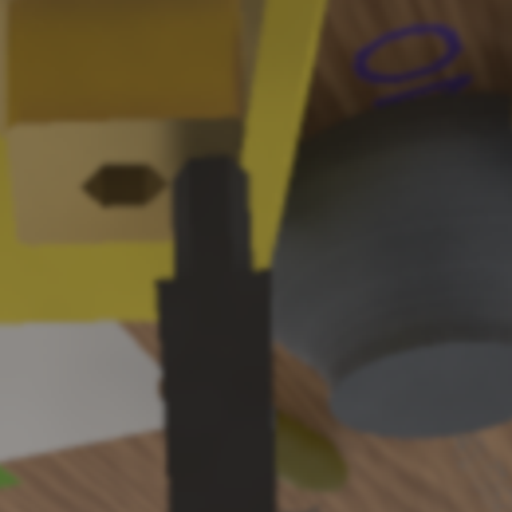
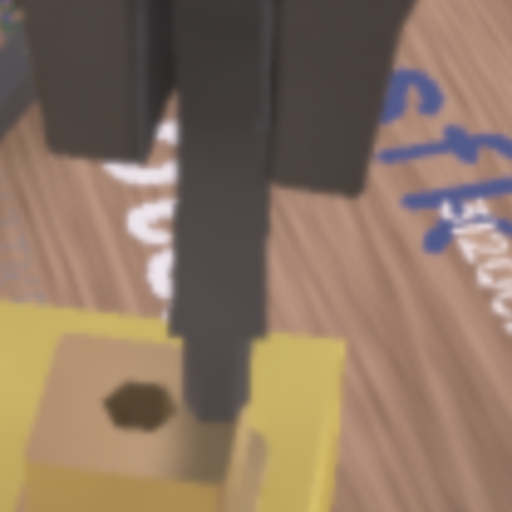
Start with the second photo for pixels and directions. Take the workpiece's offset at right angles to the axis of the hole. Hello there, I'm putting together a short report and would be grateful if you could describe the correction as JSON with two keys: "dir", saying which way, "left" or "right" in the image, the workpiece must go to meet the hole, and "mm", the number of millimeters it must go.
{"dir": "left", "mm": 6.8}
